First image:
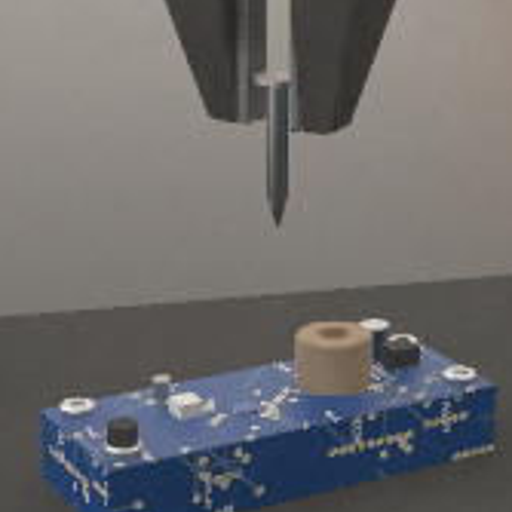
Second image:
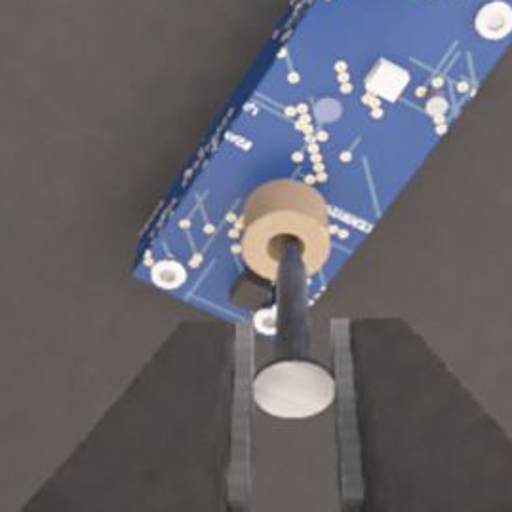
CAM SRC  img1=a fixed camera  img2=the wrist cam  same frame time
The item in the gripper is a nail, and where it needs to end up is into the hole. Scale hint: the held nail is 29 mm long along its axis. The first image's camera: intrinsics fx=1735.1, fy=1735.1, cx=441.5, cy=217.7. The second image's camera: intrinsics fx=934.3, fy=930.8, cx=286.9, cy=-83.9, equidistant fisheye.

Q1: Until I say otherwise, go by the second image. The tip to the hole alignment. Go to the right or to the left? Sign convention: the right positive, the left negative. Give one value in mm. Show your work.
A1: Tip at (291, 244), hole at (285, 248)
Gap along the axis ≈ 28.0 mm
Pushed straight in, it lands at (289, 145)
Its miss has a component of 5.3 px to the right
Scale that way ≈ 5.92 px/mm
Offset = 5.3 / 5.92 = 0.9 mm
Answer: -0.9
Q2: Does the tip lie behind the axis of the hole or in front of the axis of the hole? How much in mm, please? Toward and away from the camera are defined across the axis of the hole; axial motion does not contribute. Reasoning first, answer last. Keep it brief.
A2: The second image: tip at (291, 244), hole at (285, 248)
The first image: tip at (277, 226), hole at (334, 332)
Let g be the gap along the axis, d the offset away from the second image's camera, and s the offset to the right in the second image
s ≈ 0.9 mm
In the second image it looks -0.6 mm out along the axis: 0.59 g + 0.81 d = -0.6
In the first image it looks 20.2 mm out along the axis: 0.94 g + 0.3 d + 0.16 s = 20.2
Solving: g = 28.1 mm, d = -21.2 mm
Answer: 21.2 mm in front
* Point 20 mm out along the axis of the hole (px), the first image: (335, 239)
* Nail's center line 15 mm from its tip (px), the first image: (277, 150)
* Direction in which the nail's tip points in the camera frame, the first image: [-0.02, 0.96, 0.27]
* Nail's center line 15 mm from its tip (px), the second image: (292, 312)
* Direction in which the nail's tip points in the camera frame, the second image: [-0.01, -0.27, 0.96]
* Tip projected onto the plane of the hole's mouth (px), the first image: (277, 364)
